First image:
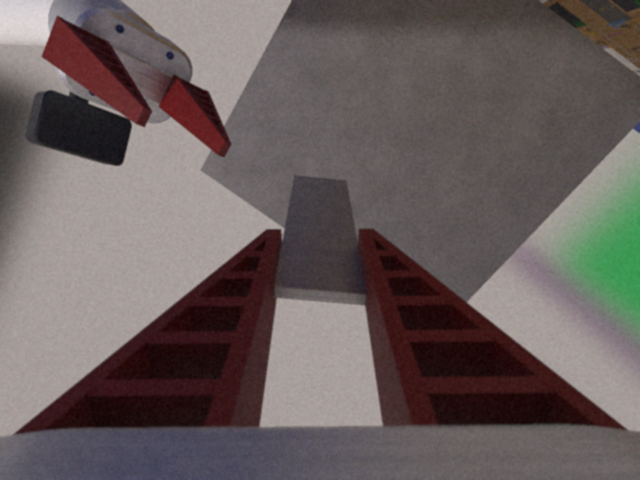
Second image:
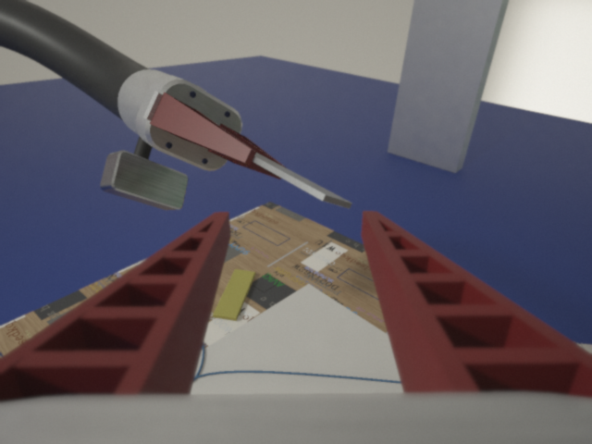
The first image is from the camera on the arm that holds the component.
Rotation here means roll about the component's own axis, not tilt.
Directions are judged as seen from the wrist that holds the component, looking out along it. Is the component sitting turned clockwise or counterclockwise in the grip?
clockwise

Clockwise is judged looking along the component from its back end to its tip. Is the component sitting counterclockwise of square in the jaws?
no

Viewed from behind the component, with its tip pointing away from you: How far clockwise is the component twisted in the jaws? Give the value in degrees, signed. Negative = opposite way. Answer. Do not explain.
6
